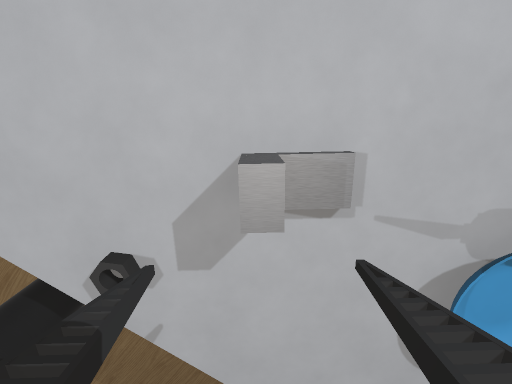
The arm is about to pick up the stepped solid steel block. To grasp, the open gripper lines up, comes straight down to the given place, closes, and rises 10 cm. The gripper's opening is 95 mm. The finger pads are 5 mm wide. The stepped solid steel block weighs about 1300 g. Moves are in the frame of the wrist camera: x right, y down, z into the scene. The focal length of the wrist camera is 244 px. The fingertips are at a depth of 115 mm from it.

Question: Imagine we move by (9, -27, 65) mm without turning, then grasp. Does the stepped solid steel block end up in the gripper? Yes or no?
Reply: No

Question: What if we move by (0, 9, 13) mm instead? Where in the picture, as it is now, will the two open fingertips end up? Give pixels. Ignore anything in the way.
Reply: (165, 278) and (345, 274)

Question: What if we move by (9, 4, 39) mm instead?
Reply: (194, 255) and (345, 251)

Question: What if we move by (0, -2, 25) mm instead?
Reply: (172, 251) and (337, 247)
